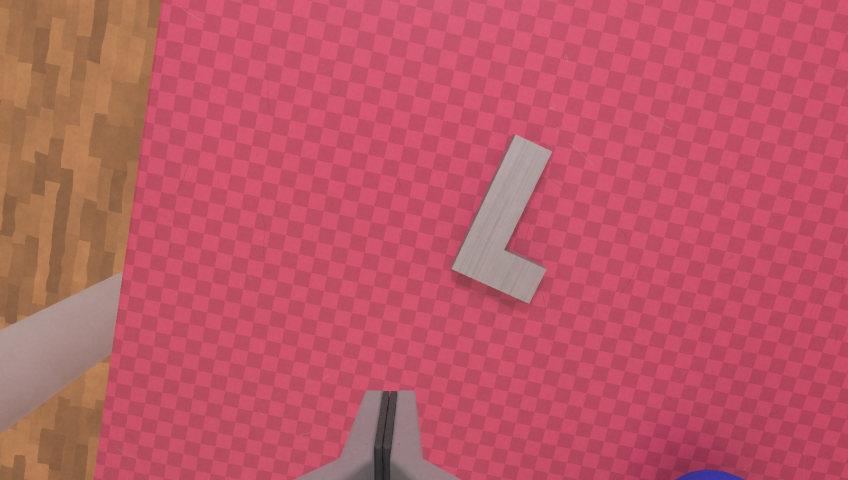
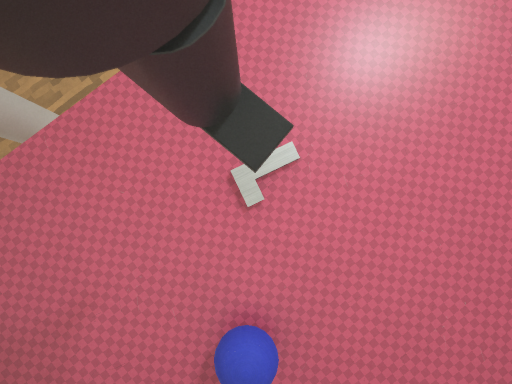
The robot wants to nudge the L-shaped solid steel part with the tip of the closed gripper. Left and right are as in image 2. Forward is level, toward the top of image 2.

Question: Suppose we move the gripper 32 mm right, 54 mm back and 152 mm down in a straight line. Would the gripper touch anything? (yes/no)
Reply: no
